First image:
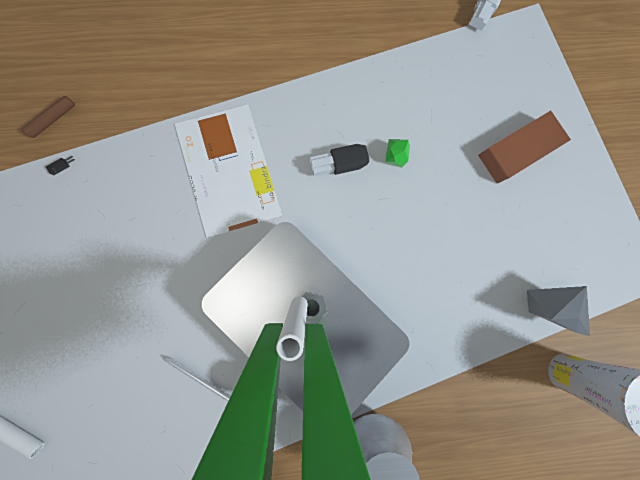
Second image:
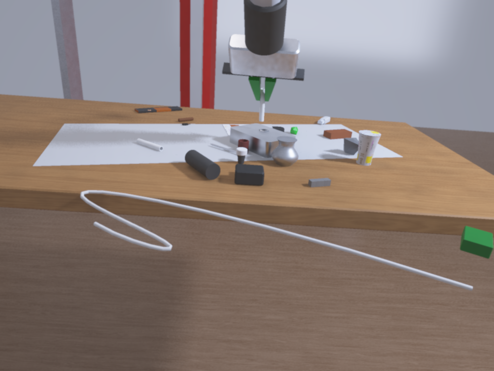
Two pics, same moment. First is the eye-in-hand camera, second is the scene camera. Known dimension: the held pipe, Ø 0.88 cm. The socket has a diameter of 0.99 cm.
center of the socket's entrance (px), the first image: (311, 308)
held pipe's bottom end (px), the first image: (299, 304)
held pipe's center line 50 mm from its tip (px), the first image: (291, 337)
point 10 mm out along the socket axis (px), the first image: (311, 310)
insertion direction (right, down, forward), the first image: [-0.05, 0.10, 0.99]
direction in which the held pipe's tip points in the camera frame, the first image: [-0.02, -0.03, 1.00]
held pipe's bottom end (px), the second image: (261, 120)
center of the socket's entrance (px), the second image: (264, 129)
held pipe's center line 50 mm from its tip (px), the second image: (262, 94)
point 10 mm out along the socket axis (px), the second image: (264, 124)
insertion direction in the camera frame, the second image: [-0.07, 0.91, 0.40]
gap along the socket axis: 15.7 mm
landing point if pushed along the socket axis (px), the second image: (260, 128)
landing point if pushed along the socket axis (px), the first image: (299, 301)
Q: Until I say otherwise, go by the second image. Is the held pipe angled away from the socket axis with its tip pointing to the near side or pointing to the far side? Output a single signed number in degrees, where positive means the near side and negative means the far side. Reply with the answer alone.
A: -7.4
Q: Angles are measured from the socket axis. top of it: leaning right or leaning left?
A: left
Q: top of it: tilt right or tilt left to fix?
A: right
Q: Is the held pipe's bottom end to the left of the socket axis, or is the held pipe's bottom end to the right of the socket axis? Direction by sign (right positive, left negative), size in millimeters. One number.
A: -6.6
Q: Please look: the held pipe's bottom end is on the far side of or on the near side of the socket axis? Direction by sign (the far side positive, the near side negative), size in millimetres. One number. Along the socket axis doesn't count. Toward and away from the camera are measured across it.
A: +4.2
